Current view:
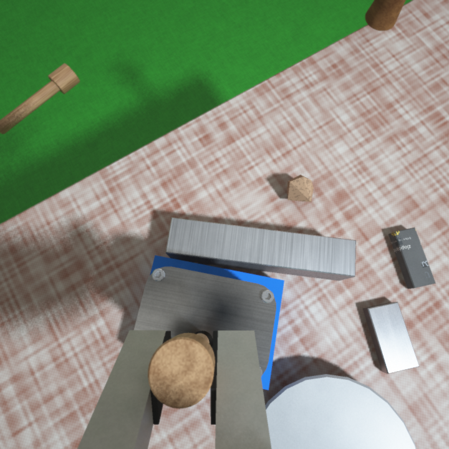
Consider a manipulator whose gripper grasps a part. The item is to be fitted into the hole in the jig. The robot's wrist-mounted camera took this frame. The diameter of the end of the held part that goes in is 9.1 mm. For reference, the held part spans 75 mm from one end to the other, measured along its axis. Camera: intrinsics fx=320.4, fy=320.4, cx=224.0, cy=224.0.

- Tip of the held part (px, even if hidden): (199, 342)
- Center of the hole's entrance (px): (201, 342)
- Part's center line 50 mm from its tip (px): (190, 358)
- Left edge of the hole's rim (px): (190, 342)
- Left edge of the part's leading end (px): (193, 342)
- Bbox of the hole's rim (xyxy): [190, 330, 213, 354]
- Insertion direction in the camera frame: [-0.01, 0.26, 0.97]
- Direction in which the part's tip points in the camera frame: [-0.01, 0.26, 0.97]
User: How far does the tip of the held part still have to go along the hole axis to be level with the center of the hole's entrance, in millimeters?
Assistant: Can't tell exactly when looking along the axis: about 0 to 7 mm. A side view would help.
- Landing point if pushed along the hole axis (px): (200, 342)
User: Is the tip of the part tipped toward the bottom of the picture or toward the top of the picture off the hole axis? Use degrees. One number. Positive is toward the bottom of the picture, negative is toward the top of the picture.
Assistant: 0.0
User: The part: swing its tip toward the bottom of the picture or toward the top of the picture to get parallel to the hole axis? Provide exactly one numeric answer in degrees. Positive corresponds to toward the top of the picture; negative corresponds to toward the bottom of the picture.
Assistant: 0.0
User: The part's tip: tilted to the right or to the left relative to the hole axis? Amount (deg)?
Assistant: 0.0°
